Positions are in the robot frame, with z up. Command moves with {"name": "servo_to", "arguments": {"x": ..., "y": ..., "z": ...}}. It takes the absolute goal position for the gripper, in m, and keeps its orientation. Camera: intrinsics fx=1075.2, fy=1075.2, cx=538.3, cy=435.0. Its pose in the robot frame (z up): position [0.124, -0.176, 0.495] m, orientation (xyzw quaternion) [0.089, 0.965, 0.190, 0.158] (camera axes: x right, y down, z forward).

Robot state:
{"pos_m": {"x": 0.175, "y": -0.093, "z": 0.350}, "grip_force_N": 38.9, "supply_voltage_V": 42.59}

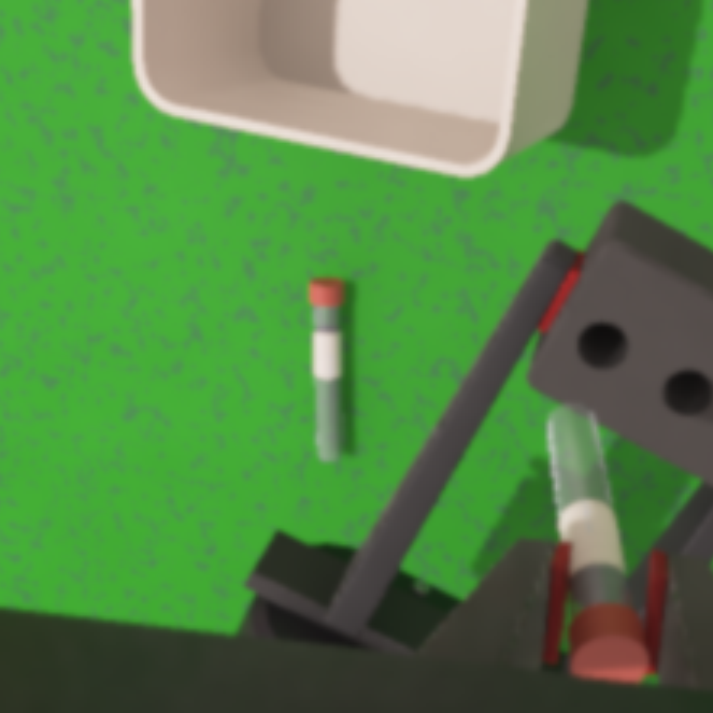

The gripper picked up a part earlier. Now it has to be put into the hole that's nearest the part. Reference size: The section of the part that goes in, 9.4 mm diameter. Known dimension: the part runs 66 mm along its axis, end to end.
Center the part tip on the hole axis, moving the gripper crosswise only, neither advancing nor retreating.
{"name": "servo_to", "arguments": {"x": 0.169, "y": -0.097, "z": 0.350}}
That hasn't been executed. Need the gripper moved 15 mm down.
{"name": "servo_to", "arguments": {"x": 0.175, "y": -0.093, "z": 0.335}}
